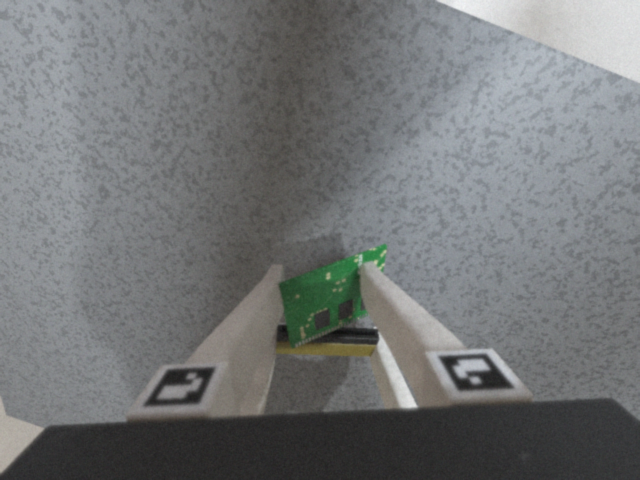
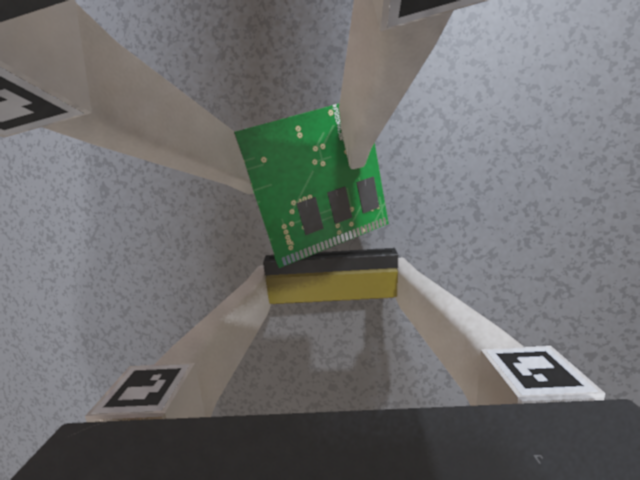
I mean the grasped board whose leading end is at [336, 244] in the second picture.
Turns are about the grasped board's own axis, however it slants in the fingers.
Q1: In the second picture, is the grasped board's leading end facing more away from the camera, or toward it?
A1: Away

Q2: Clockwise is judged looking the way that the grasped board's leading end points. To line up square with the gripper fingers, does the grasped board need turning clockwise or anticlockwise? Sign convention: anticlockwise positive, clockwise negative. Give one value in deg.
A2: -23

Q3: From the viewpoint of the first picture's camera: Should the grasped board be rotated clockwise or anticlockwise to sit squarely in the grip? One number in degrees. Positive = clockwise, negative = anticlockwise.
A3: +23
